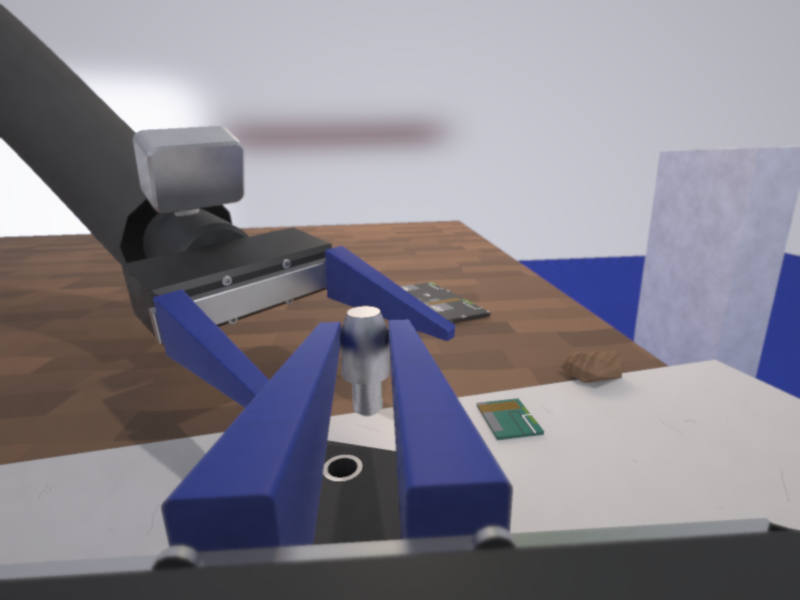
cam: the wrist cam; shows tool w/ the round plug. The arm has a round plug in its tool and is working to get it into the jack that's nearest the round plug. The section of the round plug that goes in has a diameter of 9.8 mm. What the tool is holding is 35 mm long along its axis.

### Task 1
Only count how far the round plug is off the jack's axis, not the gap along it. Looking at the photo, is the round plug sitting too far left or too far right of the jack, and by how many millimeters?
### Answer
Too far right, 9.8 mm
